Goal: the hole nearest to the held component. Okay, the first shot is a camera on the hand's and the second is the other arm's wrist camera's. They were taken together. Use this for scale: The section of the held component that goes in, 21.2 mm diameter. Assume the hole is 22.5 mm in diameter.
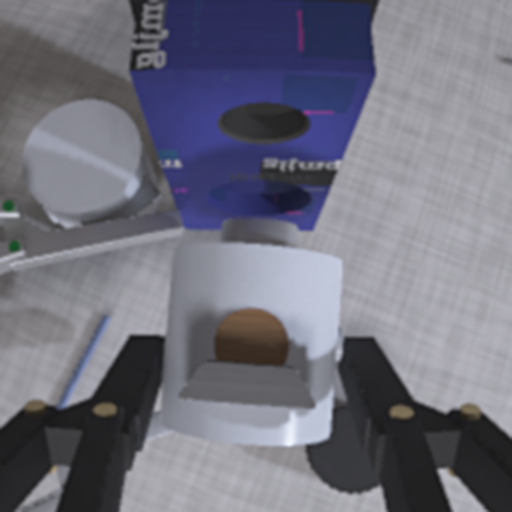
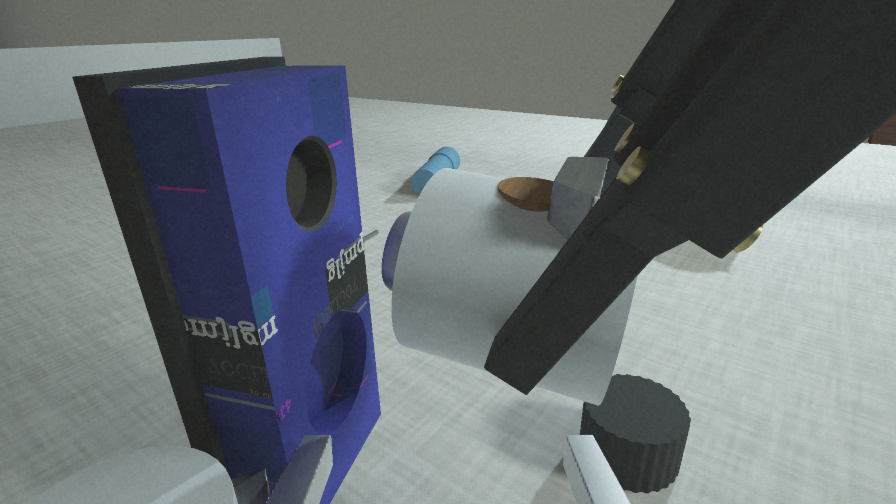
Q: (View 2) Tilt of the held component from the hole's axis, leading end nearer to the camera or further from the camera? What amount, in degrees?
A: further, 1 degree
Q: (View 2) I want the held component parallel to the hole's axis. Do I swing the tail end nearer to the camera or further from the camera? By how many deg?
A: further, 1 degree
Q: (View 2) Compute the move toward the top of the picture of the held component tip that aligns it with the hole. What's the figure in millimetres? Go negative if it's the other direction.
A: +15.1
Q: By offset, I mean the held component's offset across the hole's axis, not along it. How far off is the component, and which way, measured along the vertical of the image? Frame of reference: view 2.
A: 15.1 mm toward the bottom
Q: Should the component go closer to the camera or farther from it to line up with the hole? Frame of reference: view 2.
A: Closer
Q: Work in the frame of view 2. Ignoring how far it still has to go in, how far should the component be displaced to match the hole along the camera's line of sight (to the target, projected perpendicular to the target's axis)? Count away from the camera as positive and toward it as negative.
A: -5.7 mm
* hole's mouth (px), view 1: [264, 124]
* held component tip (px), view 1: [260, 225]
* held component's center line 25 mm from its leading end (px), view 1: [253, 316]
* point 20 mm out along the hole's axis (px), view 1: [263, 196]
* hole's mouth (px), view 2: [313, 184]
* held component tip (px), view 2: [399, 250]
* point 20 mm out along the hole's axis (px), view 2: [385, 189]
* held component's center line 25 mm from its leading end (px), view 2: [492, 273]
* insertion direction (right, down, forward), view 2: [-0.96, -0.10, 0.26]
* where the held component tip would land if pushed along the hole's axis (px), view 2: [320, 242]
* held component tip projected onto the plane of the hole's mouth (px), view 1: [260, 150]
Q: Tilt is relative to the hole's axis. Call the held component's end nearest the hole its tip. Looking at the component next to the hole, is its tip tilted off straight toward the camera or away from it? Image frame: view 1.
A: Its tip is tilted off toward the camera.
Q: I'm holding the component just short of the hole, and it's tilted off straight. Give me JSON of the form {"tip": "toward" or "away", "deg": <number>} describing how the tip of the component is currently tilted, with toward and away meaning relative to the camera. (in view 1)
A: {"tip": "toward", "deg": 6}
